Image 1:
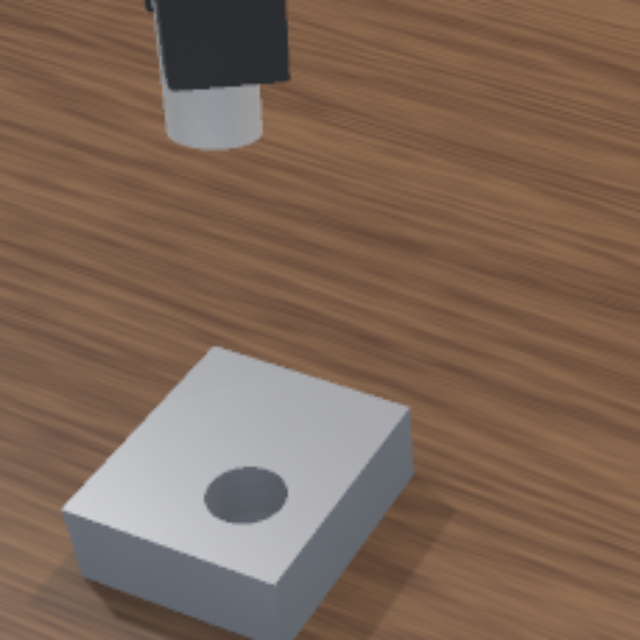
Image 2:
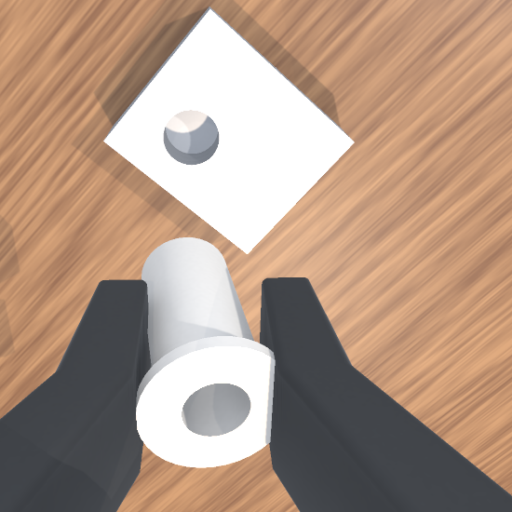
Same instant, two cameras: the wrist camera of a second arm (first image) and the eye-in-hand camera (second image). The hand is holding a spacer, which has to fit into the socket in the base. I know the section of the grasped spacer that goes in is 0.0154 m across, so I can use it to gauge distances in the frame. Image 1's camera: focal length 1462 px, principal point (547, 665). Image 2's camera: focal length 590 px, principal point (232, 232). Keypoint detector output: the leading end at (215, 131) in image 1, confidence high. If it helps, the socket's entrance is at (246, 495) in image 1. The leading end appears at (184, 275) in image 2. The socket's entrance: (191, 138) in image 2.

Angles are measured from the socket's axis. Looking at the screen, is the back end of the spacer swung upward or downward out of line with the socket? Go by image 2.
downward
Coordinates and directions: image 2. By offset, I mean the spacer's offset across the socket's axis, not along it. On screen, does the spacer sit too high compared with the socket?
No
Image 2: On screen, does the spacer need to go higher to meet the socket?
Yes
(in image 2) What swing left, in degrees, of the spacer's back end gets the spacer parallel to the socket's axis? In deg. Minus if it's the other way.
8
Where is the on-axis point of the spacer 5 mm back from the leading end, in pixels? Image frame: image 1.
(212, 100)
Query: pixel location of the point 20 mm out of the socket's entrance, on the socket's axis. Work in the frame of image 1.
(232, 420)
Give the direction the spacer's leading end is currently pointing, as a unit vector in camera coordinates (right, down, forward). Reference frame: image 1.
[-0.06, 0.75, 0.65]
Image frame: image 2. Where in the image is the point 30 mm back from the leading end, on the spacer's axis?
(211, 390)
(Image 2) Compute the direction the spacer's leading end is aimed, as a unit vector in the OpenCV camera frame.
[-0.19, -0.46, 0.87]
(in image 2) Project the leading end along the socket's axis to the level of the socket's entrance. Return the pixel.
(191, 155)
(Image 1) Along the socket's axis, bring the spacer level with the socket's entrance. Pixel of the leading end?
(271, 489)
